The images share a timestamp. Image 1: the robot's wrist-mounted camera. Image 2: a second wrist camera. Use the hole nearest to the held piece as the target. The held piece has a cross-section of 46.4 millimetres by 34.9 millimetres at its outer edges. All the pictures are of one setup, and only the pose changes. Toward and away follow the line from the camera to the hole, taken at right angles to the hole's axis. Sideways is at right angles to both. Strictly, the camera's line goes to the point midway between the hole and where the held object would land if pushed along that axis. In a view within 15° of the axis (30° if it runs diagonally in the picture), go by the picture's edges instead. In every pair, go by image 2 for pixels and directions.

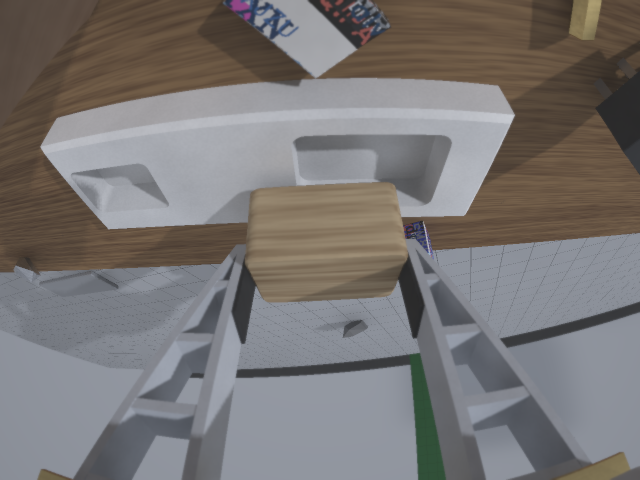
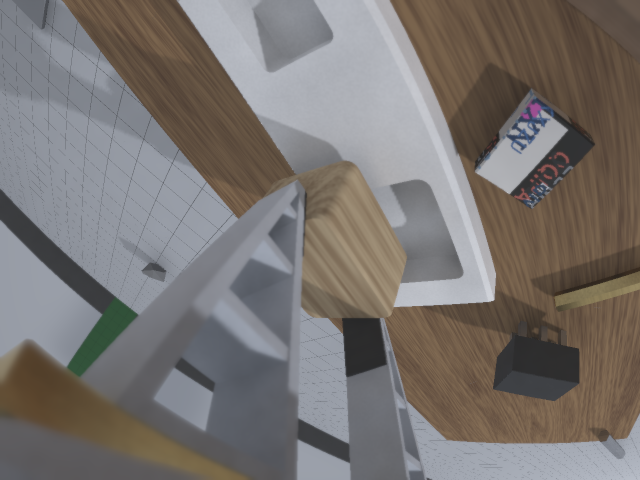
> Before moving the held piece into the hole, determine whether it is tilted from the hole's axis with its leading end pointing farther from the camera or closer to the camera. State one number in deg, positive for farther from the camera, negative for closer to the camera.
-1
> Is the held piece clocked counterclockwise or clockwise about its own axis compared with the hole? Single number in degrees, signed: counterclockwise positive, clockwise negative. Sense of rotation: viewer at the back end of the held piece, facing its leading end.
0
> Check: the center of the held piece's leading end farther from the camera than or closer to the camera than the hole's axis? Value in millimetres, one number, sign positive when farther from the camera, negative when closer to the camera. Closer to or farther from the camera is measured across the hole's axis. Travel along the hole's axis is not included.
-0.7
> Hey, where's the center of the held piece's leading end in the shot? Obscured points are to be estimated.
(341, 221)
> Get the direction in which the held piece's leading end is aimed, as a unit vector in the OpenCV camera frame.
[0.35, -0.71, 0.61]

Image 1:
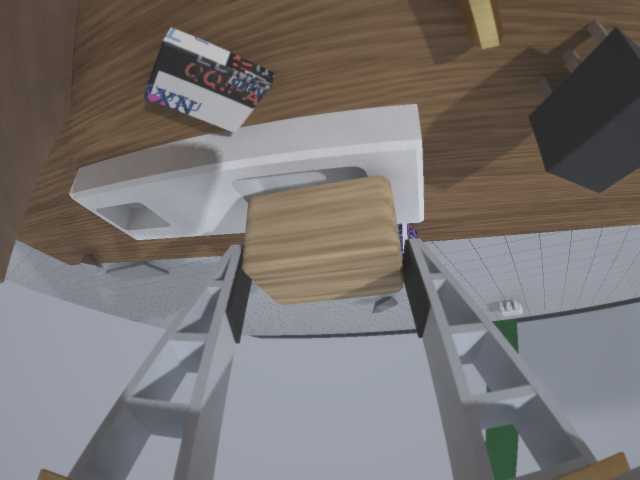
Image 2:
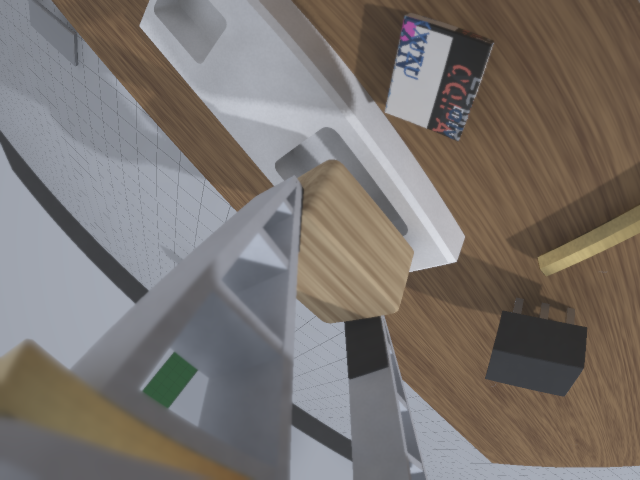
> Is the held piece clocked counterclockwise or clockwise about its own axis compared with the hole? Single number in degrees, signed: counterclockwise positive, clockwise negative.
-2
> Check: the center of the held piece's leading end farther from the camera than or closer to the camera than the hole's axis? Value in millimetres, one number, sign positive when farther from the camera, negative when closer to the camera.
2.5
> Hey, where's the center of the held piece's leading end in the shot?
(342, 223)
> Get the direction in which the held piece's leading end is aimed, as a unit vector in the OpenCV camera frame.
[0.36, -0.70, 0.62]
